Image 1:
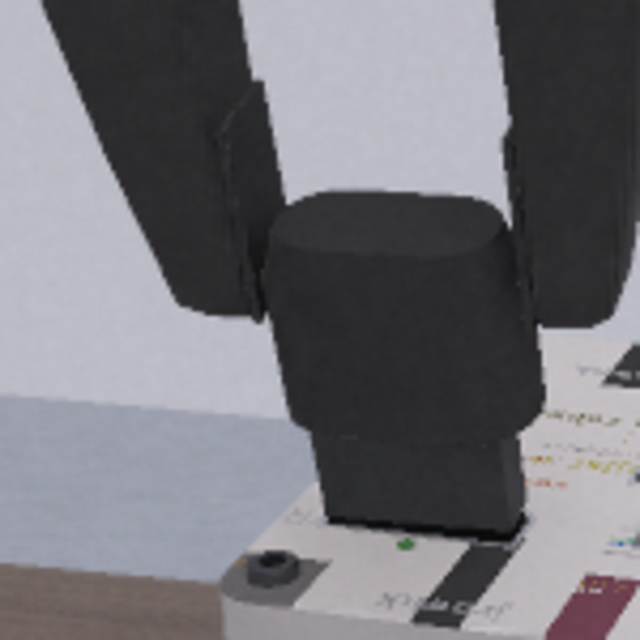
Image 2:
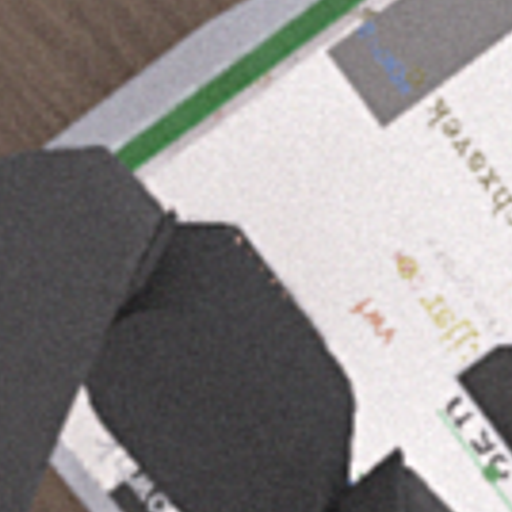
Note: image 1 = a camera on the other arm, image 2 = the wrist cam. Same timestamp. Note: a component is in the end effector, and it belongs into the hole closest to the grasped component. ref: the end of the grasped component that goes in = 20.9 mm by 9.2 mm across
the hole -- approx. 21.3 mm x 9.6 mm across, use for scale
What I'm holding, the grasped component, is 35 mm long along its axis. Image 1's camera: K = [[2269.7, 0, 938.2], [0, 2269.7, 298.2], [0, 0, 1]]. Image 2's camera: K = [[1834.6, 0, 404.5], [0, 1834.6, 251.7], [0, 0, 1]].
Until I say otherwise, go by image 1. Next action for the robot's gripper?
Tilt the component's tail end 4° to the right and 10° further from the camera, pivoting on its tip. Twist it 2° clockwise, as seen from its tail end. Then slide it straight in.
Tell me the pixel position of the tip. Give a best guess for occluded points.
[432, 499]
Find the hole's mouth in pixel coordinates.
[433, 514]
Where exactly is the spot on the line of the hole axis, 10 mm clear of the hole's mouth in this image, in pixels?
[428, 431]
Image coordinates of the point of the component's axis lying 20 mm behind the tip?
[408, 346]
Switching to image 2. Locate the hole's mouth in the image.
[243, 310]
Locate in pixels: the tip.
[244, 313]
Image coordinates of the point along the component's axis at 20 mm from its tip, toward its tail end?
[224, 376]
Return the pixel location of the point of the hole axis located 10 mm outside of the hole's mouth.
[249, 328]
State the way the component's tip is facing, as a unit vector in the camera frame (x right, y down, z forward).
[0.00, -0.25, 0.97]
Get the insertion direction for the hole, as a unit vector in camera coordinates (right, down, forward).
[-0.15, -0.14, 0.98]
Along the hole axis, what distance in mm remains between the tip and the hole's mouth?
1.8 mm
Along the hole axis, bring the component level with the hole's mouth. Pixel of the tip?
[242, 310]
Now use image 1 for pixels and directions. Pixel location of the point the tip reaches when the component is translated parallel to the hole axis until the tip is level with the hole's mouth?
[433, 514]
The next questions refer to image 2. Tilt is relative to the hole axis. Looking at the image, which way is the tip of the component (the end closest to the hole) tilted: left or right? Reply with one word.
right
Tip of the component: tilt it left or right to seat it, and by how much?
Left by 9°
